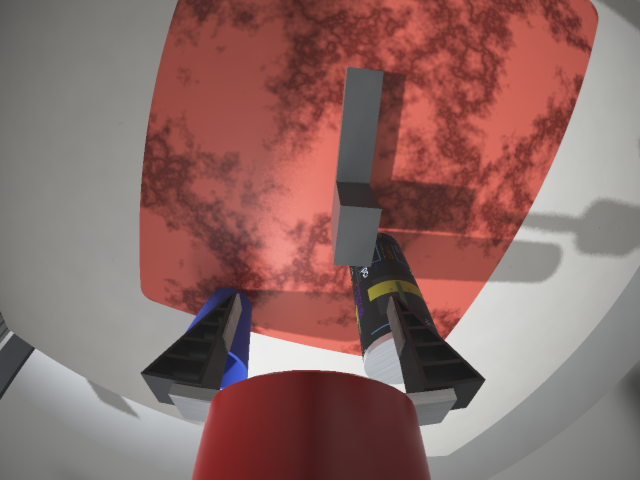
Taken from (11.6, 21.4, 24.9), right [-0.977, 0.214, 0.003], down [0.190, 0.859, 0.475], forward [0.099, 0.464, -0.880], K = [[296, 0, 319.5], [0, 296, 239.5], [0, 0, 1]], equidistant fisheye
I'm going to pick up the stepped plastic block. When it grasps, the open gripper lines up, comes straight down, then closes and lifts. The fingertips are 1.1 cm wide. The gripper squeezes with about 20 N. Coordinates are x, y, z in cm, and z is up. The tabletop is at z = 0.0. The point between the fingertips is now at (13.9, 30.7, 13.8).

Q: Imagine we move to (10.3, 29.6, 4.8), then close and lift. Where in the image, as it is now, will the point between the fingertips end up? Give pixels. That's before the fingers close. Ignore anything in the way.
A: (360, 202)

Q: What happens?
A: It's held firmly, and lifts cleanly.
